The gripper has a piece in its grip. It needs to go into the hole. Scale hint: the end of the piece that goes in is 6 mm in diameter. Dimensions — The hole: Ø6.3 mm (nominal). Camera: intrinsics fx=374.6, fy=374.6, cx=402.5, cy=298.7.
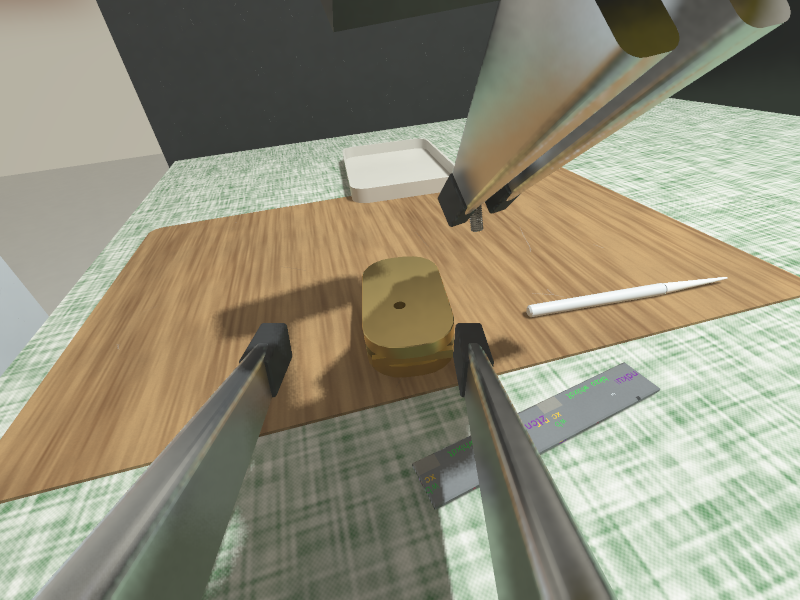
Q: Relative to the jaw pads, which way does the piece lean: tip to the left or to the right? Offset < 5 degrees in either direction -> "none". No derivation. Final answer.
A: none

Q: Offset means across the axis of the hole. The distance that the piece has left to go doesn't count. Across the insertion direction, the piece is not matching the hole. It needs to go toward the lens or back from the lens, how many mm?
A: Toward the lens, 9.6 mm.

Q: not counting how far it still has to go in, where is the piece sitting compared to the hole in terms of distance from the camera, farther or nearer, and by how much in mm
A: farther, 9.6 mm

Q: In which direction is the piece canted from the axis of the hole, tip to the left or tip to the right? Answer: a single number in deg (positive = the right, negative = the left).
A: 6

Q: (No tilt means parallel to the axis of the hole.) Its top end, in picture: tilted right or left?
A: left

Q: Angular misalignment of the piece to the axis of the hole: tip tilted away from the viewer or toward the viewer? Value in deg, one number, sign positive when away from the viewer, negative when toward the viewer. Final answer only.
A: -4

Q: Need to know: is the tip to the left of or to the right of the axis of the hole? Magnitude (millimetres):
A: right, 38.5 mm

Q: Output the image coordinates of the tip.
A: (477, 229)

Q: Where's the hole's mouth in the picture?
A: (399, 305)

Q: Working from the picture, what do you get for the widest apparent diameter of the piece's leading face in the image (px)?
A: 13 px

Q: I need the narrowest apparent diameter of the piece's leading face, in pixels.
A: 5 px

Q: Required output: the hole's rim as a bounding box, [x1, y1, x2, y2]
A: [393, 301, 405, 309]

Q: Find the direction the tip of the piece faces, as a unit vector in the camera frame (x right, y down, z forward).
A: [0.19, 0.84, 0.51]

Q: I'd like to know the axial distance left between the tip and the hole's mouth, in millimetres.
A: 35.2 mm

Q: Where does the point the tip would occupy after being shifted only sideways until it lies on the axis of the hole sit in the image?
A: (393, 243)

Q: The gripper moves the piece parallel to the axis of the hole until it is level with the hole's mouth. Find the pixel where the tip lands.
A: (474, 291)

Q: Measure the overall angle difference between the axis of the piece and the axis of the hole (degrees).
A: 7 degrees
